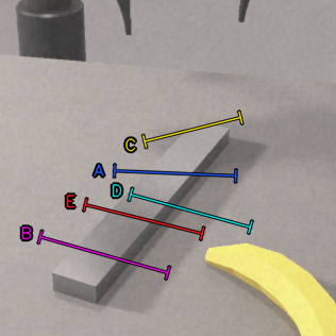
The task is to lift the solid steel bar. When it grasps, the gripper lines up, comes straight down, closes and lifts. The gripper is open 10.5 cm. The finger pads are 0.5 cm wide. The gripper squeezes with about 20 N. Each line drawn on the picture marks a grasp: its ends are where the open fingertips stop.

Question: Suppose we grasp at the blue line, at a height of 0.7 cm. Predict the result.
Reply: It swings in the fingers, since they grip too far from its center of mass.
